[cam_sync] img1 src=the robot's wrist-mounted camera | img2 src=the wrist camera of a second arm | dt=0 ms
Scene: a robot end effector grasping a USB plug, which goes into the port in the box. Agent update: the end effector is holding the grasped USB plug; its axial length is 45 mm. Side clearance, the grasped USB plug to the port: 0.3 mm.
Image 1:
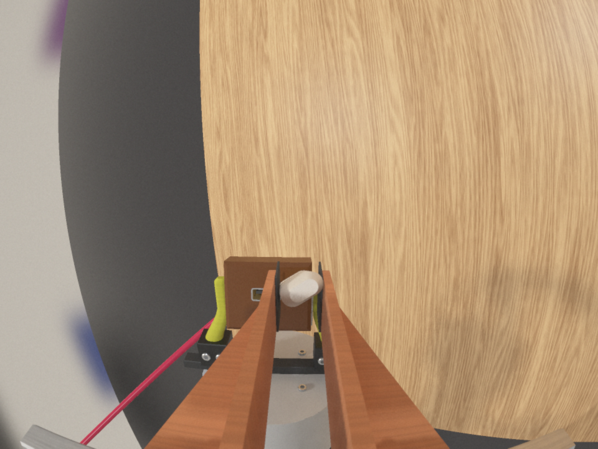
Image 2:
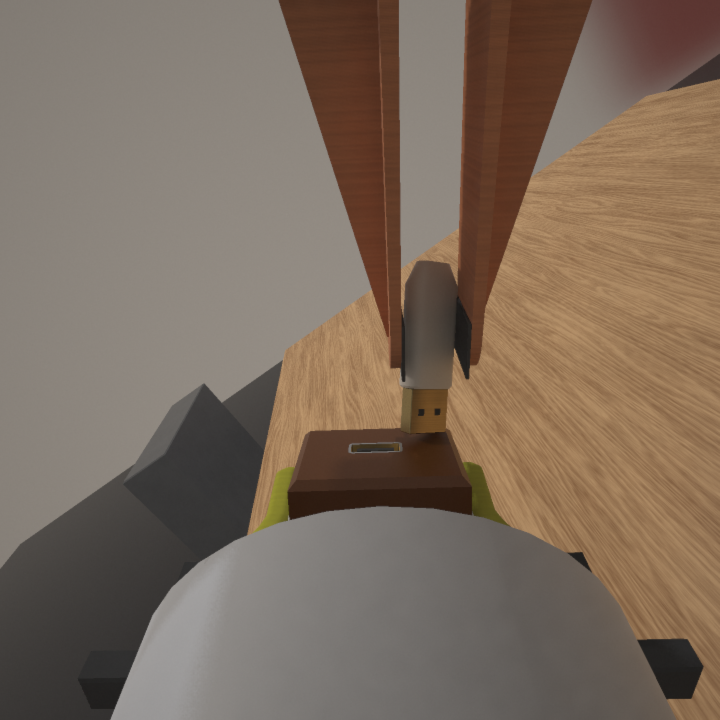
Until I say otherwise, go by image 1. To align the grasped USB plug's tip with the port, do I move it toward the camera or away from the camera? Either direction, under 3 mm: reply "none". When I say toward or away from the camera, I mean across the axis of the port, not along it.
Away
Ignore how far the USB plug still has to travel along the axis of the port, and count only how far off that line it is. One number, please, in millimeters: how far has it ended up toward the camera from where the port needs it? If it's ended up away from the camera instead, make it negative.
+9 mm
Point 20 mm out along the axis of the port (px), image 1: (260, 308)
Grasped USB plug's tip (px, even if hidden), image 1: (293, 282)
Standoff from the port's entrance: 1 mm
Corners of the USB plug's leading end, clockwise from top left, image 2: (399, 431), (435, 429), (446, 432), (409, 434)
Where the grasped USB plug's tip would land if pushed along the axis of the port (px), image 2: (423, 436)
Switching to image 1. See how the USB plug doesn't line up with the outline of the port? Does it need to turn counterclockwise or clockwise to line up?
clockwise
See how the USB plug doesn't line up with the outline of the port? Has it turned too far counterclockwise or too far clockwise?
counterclockwise
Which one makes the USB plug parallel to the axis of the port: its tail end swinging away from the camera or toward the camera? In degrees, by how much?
Away, 12 degrees
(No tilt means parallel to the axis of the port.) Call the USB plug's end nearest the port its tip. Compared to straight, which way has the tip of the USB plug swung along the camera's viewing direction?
Away from the camera
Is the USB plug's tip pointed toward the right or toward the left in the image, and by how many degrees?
Toward the left, 3°
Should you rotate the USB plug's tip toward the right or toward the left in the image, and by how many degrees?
Toward the right, 3°
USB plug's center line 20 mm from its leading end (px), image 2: (427, 357)
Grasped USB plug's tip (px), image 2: (423, 431)
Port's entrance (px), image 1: (265, 294)
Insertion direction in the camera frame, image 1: [0.00, -0.08, 1.00]
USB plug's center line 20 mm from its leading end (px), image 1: (297, 285)
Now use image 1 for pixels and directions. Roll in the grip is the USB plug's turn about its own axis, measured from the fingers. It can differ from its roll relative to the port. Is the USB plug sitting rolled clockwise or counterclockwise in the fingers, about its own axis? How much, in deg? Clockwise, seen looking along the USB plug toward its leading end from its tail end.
Counterclockwise, 31 degrees
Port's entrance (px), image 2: (375, 447)
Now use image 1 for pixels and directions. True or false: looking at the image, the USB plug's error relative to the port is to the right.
True
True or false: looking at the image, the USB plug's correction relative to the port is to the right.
False
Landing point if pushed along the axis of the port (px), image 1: (293, 282)
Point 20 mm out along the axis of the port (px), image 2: (372, 373)
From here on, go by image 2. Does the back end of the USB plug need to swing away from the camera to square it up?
No
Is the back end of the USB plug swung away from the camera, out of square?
Yes
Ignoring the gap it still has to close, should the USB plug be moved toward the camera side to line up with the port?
Yes
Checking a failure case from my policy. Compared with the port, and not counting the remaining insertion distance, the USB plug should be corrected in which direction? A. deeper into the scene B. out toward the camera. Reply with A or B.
B
